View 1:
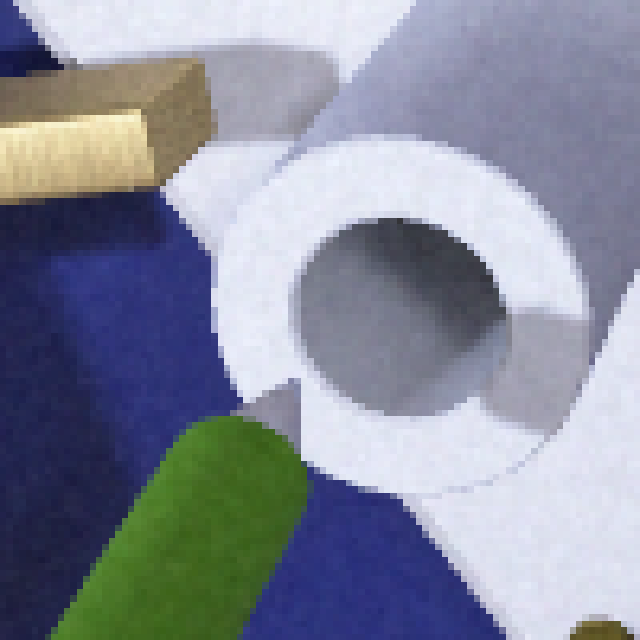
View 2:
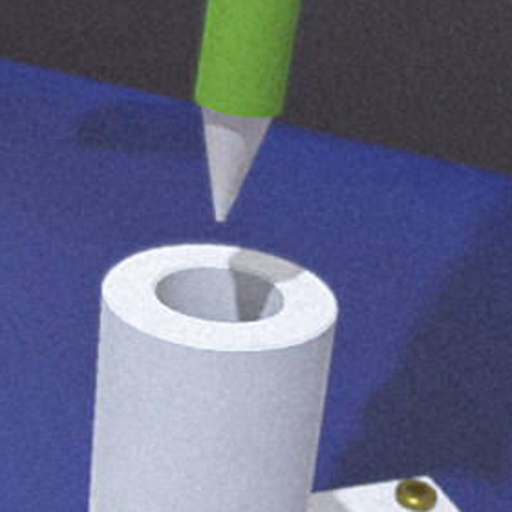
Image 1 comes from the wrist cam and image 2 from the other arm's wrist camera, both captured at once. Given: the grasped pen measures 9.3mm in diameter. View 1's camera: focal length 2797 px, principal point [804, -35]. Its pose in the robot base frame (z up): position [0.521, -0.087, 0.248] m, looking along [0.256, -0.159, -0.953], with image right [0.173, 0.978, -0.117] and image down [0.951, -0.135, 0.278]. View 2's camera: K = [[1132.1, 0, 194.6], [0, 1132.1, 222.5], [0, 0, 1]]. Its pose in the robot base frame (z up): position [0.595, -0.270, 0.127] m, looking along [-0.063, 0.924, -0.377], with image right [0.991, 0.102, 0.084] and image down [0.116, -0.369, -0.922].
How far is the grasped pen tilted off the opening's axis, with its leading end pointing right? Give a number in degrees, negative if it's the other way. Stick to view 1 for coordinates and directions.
-1.1
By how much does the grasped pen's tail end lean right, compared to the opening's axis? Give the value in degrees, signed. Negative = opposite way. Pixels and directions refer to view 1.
1.1
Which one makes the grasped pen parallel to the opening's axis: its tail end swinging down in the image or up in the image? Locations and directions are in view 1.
Up
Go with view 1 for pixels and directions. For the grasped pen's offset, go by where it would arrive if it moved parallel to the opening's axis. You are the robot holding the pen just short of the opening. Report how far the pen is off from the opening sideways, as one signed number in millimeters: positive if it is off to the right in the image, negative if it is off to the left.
-4.5 mm
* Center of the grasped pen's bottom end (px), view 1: [294, 384]
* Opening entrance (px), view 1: [399, 321]
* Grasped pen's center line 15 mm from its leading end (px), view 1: [229, 495]
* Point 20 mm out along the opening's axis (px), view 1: [319, 446]
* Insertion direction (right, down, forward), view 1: [0.12, -0.28, 0.95]
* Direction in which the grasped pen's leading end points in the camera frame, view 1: [0.10, -0.32, 0.94]
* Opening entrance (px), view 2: [220, 290]
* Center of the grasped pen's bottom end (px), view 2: [220, 219]
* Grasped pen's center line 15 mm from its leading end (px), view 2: [240, 88]
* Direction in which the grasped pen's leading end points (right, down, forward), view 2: [-0.13, 0.92, 0.37]
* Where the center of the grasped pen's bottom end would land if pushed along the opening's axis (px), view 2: [211, 306]
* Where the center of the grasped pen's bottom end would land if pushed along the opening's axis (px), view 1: [338, 320]
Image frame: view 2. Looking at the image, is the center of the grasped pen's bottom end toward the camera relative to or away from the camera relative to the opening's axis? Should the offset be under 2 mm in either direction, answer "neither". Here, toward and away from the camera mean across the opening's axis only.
Toward
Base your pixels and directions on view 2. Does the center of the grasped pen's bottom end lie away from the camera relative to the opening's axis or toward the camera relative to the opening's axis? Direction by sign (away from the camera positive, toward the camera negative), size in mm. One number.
-4.4
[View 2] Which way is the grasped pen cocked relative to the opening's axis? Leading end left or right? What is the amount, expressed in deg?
Left, 2.9 deg
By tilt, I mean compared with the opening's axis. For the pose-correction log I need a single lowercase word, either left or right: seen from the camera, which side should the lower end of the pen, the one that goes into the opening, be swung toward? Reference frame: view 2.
right
